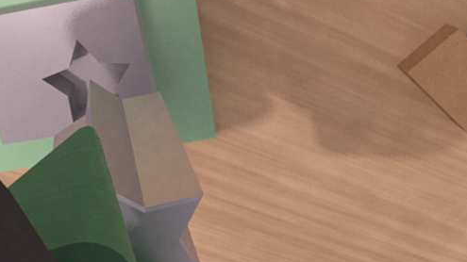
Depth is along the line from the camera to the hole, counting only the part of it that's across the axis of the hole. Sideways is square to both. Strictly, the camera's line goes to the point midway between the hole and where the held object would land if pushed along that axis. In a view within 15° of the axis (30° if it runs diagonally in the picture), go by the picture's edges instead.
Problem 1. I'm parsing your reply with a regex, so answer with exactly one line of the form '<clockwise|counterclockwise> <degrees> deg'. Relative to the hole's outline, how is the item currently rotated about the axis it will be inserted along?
counterclockwise 10 deg

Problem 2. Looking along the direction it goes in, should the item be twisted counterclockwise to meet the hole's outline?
No.

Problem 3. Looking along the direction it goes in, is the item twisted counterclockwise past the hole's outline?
Yes.

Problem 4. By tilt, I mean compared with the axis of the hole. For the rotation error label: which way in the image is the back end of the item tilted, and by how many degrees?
Right, 11°

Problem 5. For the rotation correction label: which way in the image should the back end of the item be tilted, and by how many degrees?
Left, 11°

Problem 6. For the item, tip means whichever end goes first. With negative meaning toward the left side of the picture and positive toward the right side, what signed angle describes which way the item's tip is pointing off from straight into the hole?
-11°

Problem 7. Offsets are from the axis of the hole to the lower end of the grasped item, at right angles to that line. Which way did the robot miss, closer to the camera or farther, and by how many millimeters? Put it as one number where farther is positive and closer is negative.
-9.3 mm

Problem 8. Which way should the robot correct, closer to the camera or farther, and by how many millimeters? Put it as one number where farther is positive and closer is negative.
+9.3 mm

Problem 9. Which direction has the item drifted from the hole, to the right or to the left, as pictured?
It has drifted to the right.
